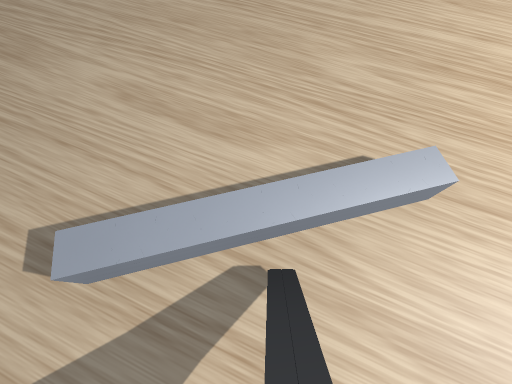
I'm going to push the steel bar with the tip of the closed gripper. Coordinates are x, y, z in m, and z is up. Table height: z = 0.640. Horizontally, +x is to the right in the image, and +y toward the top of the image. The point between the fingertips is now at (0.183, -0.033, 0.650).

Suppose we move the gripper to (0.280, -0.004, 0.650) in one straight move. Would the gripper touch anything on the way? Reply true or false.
false
